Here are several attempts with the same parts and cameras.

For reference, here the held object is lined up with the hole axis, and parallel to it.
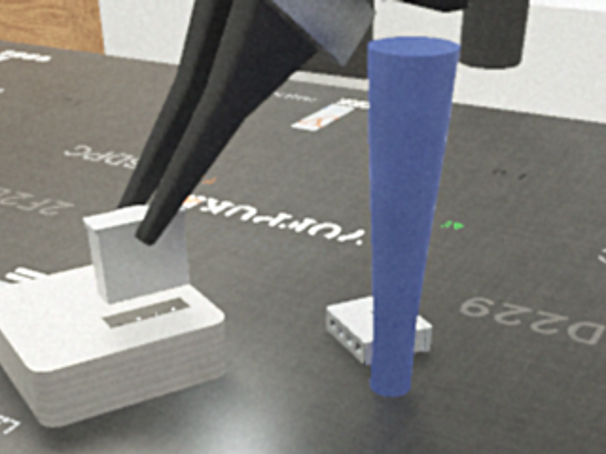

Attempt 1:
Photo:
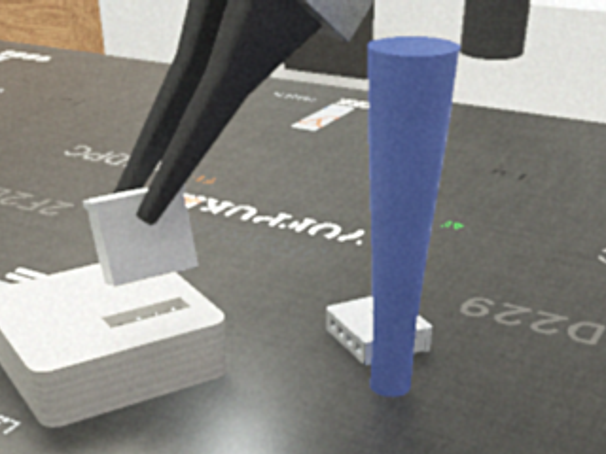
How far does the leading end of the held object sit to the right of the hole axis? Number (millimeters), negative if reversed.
2.8

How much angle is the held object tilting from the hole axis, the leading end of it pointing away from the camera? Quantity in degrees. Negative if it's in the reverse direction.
-15

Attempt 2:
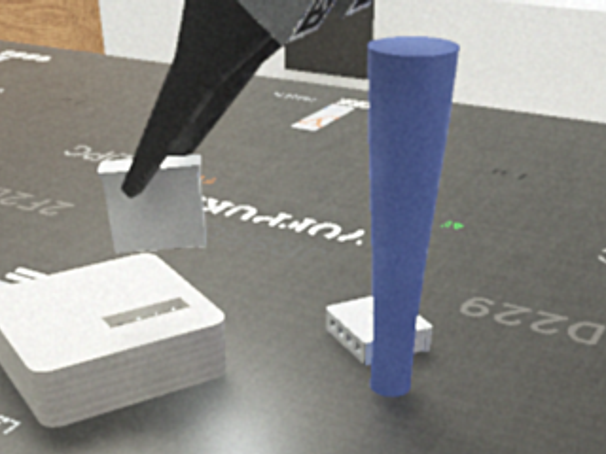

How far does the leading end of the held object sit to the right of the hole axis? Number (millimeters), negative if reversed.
6.8

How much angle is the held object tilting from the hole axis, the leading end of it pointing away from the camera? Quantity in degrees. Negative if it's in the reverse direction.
-2

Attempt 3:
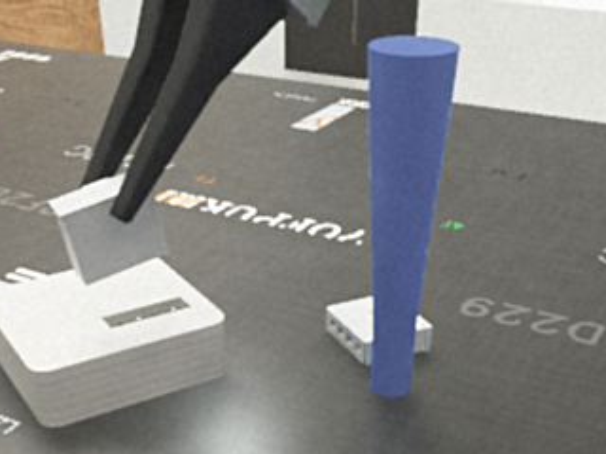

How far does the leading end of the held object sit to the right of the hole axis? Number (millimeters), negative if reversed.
-5.5

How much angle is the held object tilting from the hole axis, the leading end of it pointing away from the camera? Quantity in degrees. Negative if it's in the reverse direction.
10

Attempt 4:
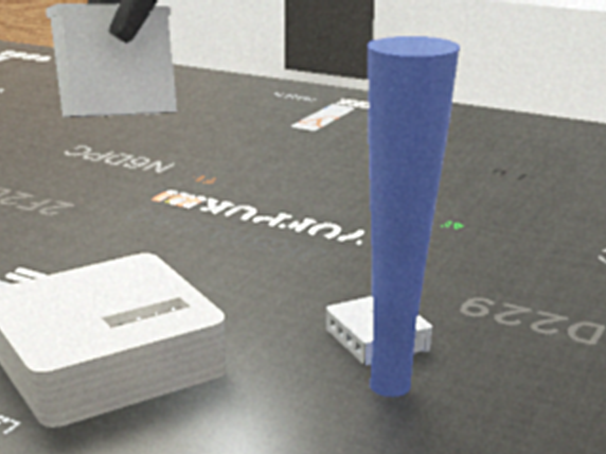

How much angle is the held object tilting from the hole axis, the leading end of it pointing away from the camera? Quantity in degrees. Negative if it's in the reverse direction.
-16

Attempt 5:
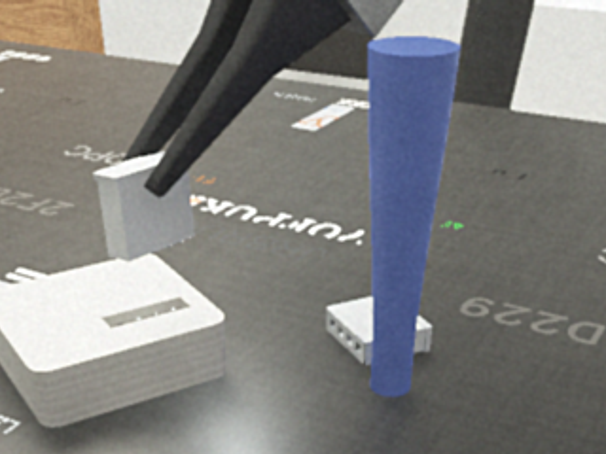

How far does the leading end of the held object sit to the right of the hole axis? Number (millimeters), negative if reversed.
4.1

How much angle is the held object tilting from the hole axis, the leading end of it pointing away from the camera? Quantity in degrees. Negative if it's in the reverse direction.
-4

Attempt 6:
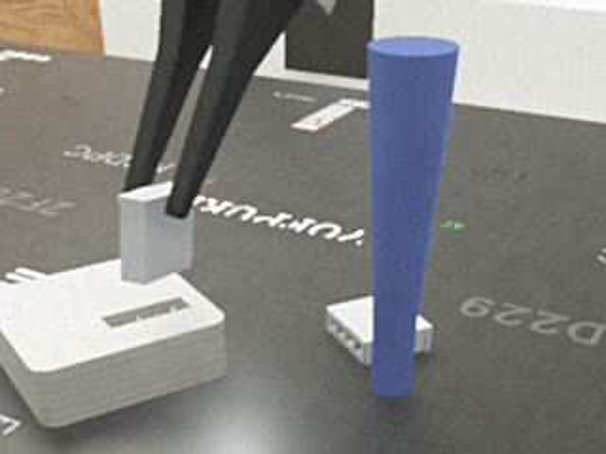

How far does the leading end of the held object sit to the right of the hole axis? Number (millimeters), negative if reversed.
4.5

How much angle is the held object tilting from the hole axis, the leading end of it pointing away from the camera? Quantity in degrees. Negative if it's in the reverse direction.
-9

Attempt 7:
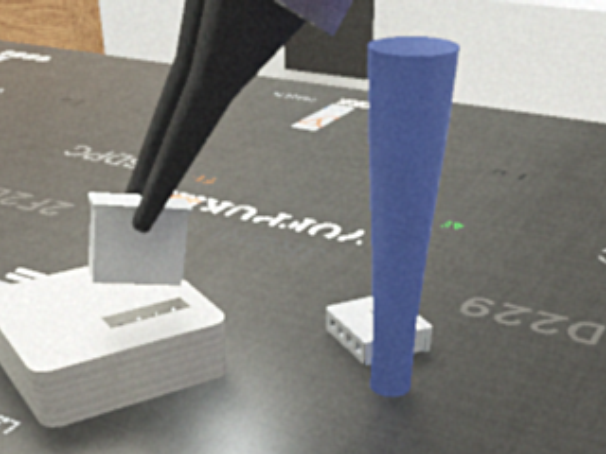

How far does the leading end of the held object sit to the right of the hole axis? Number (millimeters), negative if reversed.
-2.3

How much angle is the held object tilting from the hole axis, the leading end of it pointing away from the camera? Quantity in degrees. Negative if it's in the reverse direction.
-3
